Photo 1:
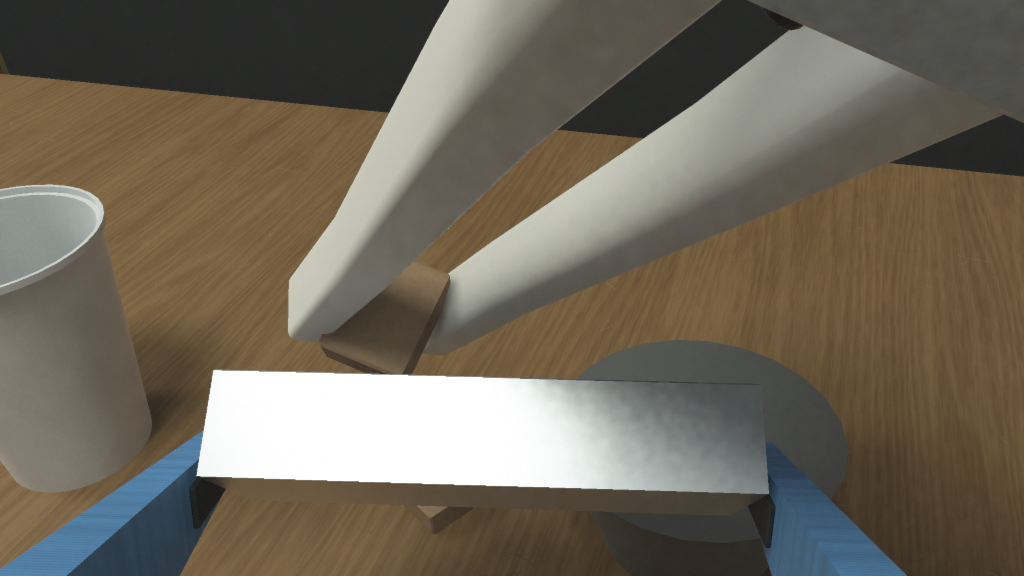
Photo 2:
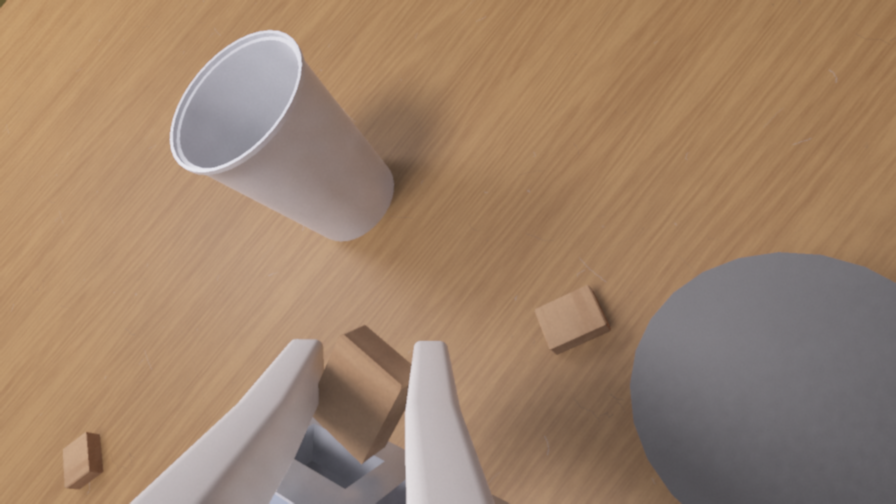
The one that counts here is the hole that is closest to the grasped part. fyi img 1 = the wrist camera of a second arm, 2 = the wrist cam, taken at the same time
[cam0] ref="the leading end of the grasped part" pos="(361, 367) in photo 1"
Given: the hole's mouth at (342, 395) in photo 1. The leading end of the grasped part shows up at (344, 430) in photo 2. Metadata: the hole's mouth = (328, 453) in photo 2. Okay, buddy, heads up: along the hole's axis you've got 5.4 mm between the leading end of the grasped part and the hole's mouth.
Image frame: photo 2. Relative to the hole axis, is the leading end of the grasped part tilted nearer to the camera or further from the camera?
further
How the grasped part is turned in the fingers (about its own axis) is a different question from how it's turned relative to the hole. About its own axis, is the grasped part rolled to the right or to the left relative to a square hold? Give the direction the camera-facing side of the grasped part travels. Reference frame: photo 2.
left
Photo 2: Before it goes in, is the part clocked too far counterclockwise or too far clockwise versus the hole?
counterclockwise
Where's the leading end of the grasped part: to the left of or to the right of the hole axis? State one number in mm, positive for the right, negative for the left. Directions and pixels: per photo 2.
+2.9
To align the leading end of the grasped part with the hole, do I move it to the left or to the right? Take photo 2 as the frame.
left
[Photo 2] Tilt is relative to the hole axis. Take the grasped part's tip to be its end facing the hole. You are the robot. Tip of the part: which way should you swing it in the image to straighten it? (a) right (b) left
a
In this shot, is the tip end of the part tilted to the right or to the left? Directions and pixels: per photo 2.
It's tilted to the left.
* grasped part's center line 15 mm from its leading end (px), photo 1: (399, 291)
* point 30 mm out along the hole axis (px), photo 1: (359, 231)
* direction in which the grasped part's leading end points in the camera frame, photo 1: [-0.39, 0.86, -0.33]
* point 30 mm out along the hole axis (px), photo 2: (337, 312)
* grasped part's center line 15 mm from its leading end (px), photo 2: (372, 375)
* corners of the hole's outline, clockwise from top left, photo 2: (272, 446), (314, 423), (384, 461), (345, 489)
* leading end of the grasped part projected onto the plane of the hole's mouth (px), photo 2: (343, 454)
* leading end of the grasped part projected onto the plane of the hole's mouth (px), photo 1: (358, 398)
